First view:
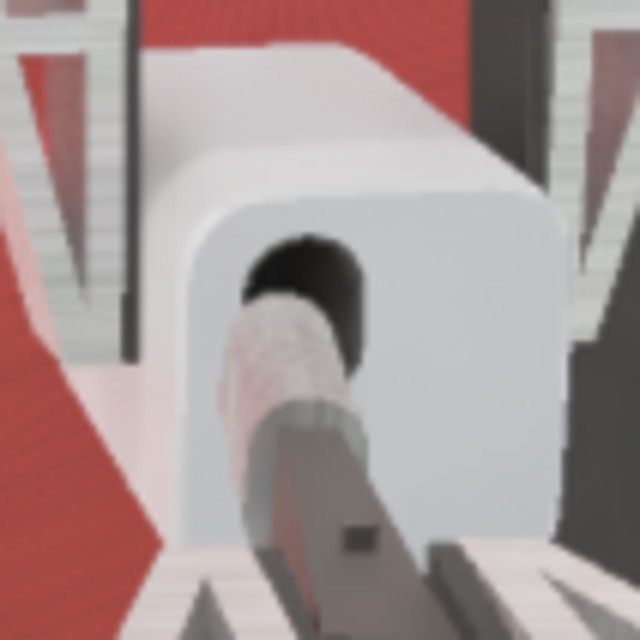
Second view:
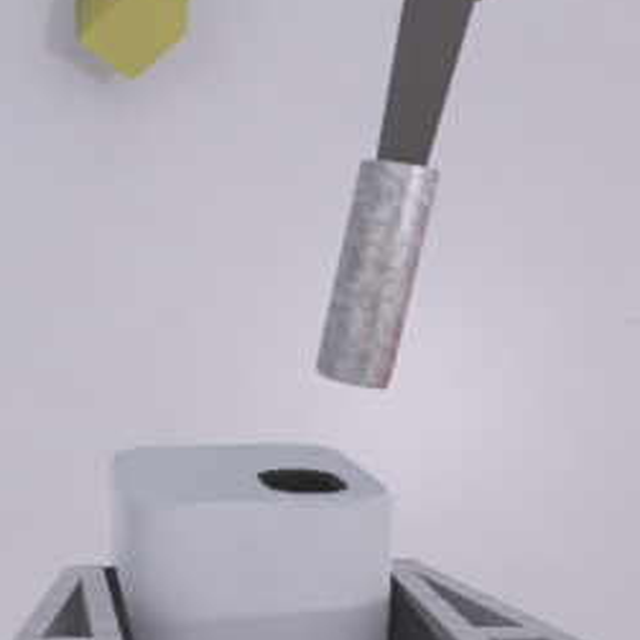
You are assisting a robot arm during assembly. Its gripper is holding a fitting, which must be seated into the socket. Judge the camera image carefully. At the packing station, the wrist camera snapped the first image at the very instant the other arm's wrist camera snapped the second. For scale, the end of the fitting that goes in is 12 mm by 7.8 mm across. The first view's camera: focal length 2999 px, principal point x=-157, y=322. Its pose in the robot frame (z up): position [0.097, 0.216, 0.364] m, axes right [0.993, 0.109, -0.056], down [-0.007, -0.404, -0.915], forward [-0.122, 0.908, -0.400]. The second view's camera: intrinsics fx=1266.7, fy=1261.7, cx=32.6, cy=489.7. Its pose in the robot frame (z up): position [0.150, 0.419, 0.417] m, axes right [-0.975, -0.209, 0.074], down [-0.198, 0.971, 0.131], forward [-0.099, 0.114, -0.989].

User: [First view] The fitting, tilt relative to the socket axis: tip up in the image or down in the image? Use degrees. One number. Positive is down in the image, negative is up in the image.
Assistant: 1.3
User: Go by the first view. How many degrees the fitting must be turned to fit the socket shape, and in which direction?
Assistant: 3.6° counterclockwise
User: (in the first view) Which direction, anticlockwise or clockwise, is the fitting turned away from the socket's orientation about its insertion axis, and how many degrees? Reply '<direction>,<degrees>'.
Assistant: clockwise,3.6
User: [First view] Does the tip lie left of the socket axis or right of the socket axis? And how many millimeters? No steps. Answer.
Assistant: left, 5 mm
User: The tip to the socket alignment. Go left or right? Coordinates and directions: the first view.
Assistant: right
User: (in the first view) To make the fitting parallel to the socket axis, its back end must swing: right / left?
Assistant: right
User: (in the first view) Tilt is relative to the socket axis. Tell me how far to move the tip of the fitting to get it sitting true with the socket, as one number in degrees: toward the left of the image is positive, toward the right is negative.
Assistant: 10.4°
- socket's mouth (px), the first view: x=303, y=321
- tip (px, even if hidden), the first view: x=275, y=371
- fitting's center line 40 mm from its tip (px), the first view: x=327, y=570
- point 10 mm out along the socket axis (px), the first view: x=339, y=362
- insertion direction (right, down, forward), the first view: [-0.12, -0.30, 0.95]
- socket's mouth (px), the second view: x=301, y=480
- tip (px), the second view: x=350, y=379
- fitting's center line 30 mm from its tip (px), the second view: x=411, y=116
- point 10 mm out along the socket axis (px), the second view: x=304, y=398
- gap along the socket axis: 12 mm
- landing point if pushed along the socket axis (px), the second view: x=346, y=480
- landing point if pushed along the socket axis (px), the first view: x=235, y=321
